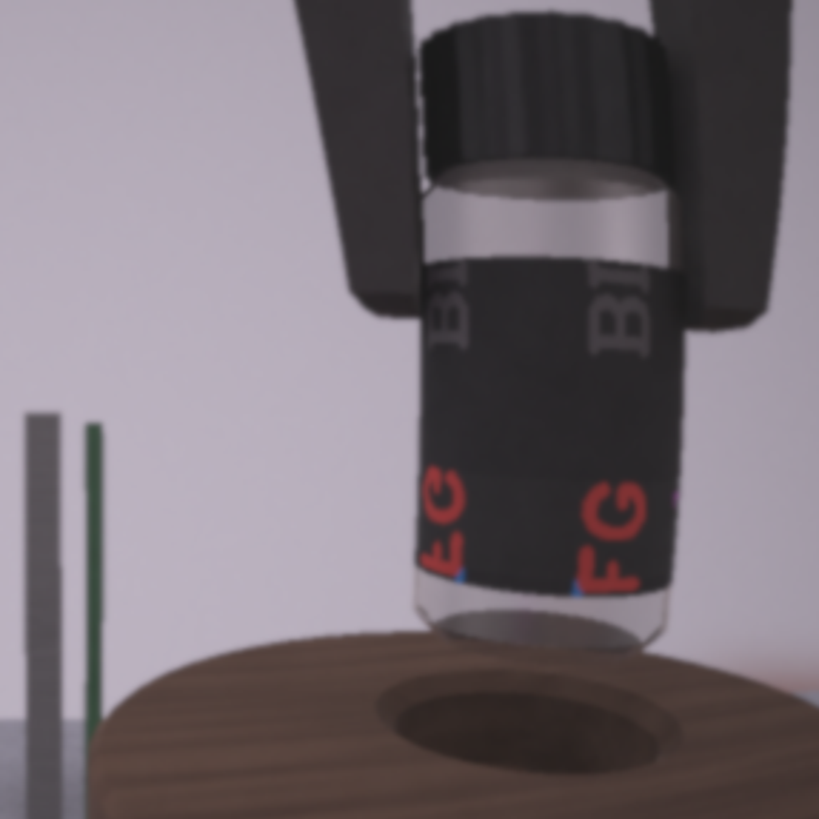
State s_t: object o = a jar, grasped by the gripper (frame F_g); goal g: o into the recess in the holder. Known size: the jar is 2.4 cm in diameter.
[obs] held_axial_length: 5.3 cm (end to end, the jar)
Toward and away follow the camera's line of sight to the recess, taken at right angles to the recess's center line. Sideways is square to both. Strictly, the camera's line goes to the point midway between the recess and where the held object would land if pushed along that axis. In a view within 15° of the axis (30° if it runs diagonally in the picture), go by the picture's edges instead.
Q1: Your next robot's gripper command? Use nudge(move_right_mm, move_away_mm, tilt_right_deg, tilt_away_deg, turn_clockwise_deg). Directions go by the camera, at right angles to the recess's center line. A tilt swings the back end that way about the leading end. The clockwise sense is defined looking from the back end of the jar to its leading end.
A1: nudge(0.0, 0.0, 0, 0, 0)
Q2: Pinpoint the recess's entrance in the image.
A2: (529, 714)
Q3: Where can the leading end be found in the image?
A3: (538, 634)
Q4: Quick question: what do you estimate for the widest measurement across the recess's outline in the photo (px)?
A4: 268
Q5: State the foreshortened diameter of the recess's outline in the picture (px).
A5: 87
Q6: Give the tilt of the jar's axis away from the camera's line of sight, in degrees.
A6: 76
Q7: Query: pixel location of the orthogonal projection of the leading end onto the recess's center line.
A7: (538, 634)
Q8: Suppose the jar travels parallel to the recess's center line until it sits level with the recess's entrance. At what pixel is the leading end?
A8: (529, 714)
